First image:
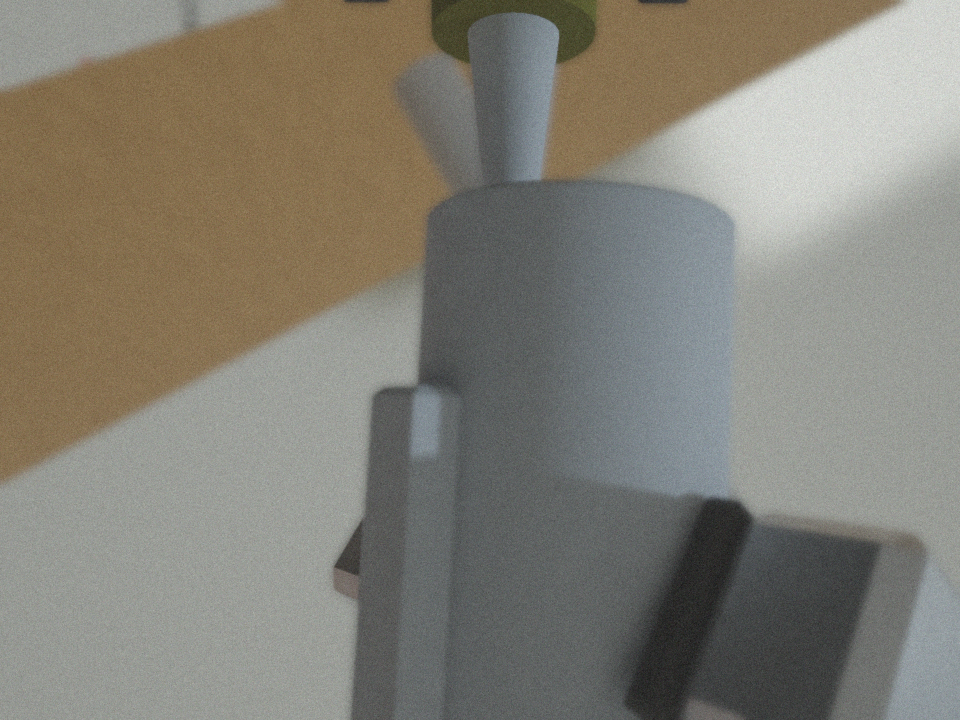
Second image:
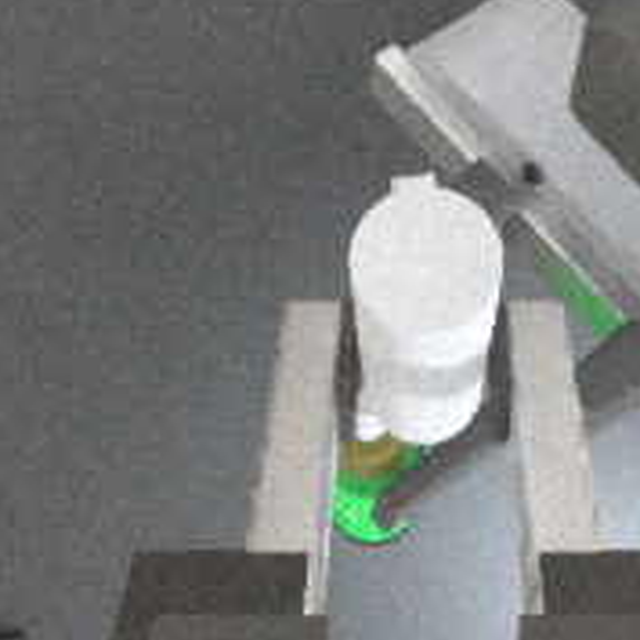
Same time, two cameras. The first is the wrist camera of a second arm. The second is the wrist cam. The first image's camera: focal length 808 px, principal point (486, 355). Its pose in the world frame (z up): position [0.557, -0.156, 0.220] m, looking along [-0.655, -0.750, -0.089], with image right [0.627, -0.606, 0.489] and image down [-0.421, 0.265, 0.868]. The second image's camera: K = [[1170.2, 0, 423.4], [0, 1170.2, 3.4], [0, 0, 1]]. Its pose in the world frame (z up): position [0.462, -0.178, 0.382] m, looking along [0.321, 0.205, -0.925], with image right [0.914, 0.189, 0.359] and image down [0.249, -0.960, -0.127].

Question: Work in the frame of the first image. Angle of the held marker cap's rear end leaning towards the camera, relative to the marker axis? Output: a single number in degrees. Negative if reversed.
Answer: +1
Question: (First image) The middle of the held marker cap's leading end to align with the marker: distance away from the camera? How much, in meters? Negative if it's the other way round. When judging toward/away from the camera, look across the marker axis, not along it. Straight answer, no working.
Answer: +0.0076
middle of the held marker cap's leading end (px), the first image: (578, 224)
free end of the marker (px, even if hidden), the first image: (510, 193)
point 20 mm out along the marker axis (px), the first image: (506, 489)
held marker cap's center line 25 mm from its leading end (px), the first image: (558, 666)
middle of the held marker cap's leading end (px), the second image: (422, 383)
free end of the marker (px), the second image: (366, 403)
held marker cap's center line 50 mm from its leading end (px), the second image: (426, 260)
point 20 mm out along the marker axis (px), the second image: (363, 369)
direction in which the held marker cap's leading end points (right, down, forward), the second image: [-0.01, 0.55, 0.83]
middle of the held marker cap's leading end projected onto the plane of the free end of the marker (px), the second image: (421, 389)
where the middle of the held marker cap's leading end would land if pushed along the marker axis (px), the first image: (578, 157)
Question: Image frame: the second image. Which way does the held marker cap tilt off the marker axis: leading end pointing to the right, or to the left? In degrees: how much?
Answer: right, 1°
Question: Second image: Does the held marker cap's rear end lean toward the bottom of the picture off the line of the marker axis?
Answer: no
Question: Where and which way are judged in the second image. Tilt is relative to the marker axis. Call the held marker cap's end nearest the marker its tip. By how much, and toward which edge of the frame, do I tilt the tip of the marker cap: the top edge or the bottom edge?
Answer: 2° toward the top edge
